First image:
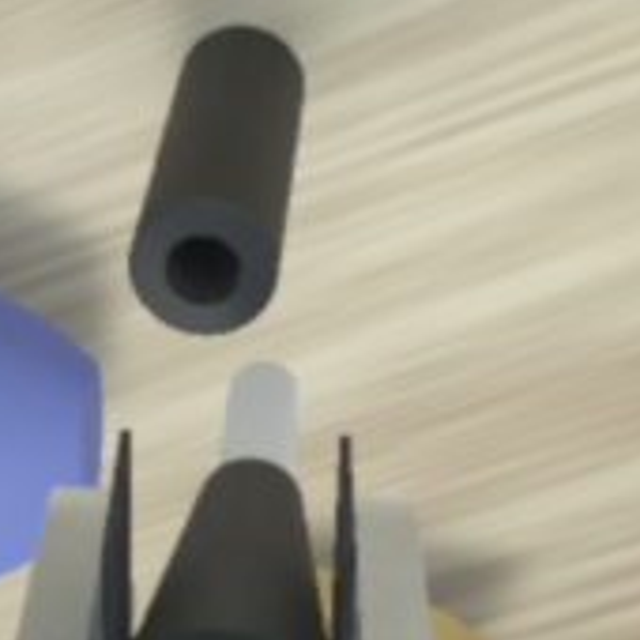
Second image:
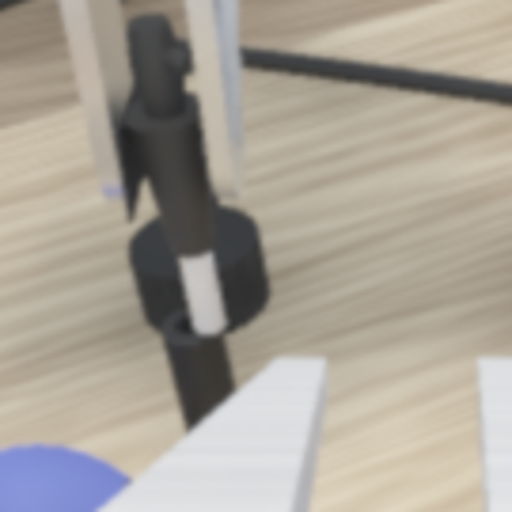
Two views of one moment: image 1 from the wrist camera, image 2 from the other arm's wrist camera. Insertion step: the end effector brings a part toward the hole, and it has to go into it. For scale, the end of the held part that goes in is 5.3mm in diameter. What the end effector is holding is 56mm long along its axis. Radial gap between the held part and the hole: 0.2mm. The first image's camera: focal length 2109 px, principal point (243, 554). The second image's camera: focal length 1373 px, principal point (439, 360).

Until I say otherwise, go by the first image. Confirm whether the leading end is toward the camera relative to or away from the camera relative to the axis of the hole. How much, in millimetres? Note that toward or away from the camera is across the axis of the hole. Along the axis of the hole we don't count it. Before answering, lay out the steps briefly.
The first image: leading end at (264, 392), hole at (202, 270)
The second image: leading end at (209, 325), hole at (190, 324)
Let g be the gap along the axis, d the offset away from the first image's camera, and s the offset to the right in the first image
s ≈ 6.0 mm
In the first image it looks 7.6 mm out along the axis: 0.44 g + 0.9 d - 0.04 s = 7.6
In the second image it looks -1.0 mm out along the axis: 0.81 g - 0.55 d - 0.22 s = -1.0
Solving: g = 4.7 mm, d = 6.4 mm
Answer: away, 6.4 mm
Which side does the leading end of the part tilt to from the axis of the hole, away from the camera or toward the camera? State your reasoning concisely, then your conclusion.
Leading end at (264, 392)
30 mm back along its center line: (237, 617)
If it were straight, that would be at (231, 630)
The difference has a component of 13.5 px toward the camera
At about 13.38 px/mm, that's 13.5 / 13.38 = 1.0 mm
Its tail end leans asin(1.0 / 30) = 2° that way, so its leading end points away from the camera
Answer: away
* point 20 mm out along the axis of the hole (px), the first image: (174, 404)
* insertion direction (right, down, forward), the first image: [0.08, -0.55, 0.83]
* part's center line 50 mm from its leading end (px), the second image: (155, 60)
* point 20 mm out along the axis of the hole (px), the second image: (168, 232)
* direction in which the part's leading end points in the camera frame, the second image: [0.06, 0.79, 0.61]
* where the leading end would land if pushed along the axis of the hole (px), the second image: (214, 346)
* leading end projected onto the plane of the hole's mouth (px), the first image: (269, 361)
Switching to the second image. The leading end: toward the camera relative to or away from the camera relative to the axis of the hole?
toward
